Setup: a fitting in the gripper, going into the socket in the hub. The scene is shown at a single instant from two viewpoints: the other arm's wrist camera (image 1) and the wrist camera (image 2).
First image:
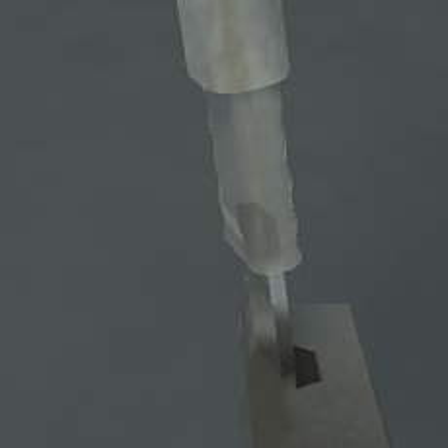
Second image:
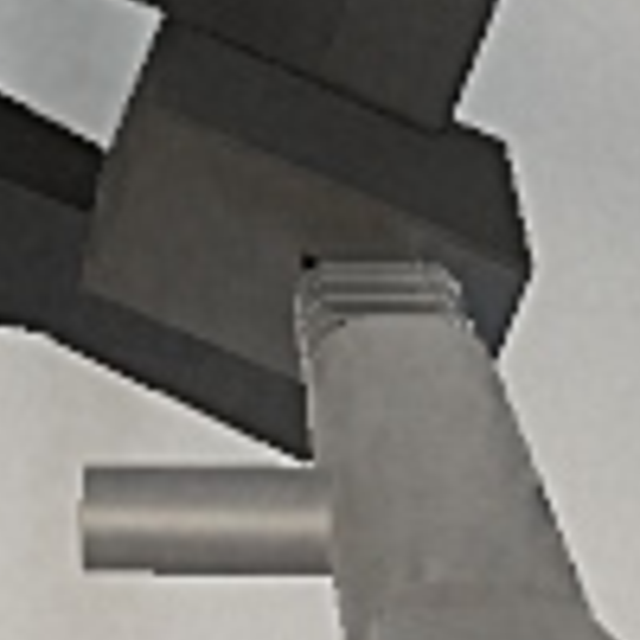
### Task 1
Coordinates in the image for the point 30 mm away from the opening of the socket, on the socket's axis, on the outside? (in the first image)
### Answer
(310, 35)
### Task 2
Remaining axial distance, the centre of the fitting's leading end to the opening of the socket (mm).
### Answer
0.3 mm
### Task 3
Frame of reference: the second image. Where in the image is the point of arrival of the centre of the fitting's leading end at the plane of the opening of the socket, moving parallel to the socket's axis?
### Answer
(363, 254)
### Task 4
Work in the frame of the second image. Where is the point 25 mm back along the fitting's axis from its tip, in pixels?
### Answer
(400, 391)
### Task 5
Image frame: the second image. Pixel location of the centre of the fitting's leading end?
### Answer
(363, 256)
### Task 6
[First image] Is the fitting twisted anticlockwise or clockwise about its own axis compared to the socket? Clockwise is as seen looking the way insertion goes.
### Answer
anticlockwise
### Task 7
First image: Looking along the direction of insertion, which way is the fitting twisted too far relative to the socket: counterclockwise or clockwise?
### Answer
counterclockwise
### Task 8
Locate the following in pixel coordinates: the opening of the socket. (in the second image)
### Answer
(344, 294)
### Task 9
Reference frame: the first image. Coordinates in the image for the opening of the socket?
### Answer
(305, 363)
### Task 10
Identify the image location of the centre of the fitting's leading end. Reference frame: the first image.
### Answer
(277, 359)
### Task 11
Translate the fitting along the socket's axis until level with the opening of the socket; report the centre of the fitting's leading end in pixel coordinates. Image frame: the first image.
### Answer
(277, 362)
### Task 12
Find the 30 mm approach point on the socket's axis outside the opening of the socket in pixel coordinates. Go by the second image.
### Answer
(357, 557)
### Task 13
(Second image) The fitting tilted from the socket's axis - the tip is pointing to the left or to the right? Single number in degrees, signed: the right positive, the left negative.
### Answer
-3
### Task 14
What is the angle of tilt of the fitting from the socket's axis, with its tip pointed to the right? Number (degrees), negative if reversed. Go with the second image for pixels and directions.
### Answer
-3
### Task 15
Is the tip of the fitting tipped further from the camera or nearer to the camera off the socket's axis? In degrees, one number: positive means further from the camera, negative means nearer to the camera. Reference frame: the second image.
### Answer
7
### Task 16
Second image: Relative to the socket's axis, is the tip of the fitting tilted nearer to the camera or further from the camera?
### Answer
further
